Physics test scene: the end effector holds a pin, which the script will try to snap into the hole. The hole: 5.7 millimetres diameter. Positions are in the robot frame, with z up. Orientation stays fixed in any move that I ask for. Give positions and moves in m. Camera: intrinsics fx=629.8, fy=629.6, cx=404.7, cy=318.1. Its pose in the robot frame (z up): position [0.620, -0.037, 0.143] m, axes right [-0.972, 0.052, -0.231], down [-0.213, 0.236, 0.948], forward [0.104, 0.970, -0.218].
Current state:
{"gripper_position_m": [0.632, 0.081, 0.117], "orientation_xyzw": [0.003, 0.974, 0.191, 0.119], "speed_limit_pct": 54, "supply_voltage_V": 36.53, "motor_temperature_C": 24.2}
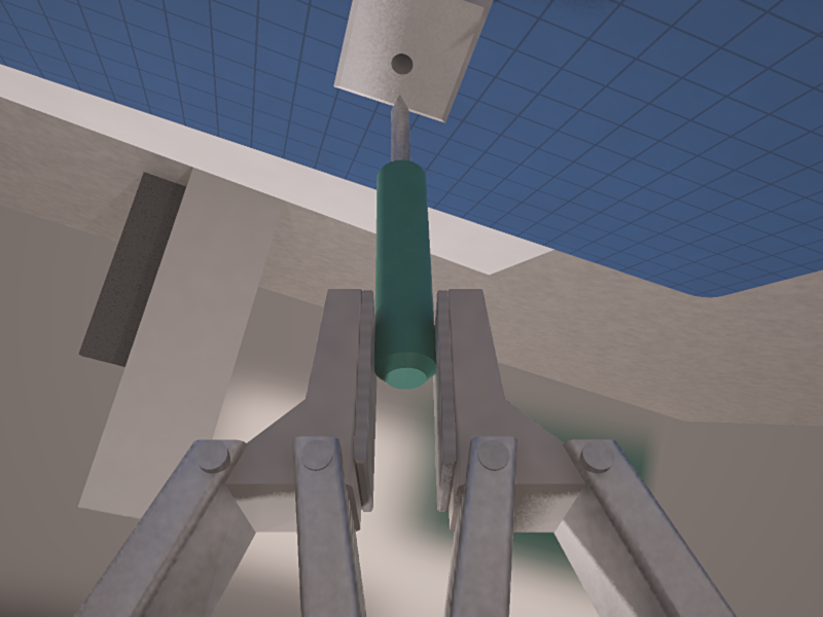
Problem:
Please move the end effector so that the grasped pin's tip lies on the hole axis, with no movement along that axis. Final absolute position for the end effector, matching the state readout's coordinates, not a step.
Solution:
[0.632, 0.075, 0.114]
